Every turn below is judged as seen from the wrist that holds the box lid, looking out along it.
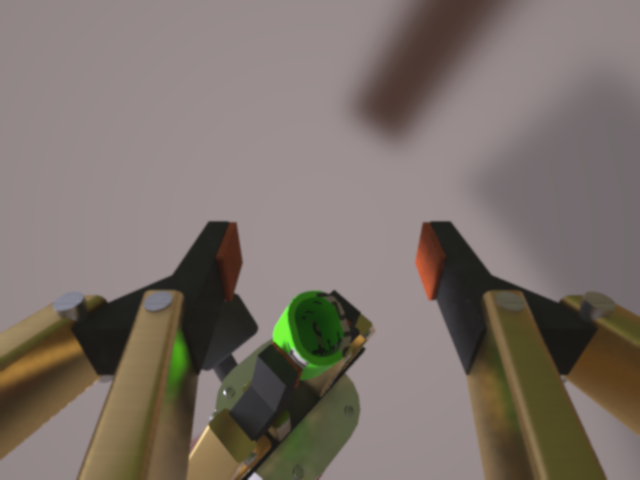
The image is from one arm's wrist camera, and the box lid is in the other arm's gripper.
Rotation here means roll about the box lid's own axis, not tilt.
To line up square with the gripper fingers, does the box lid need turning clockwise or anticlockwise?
Clockwise
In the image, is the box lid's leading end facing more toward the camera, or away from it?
Toward
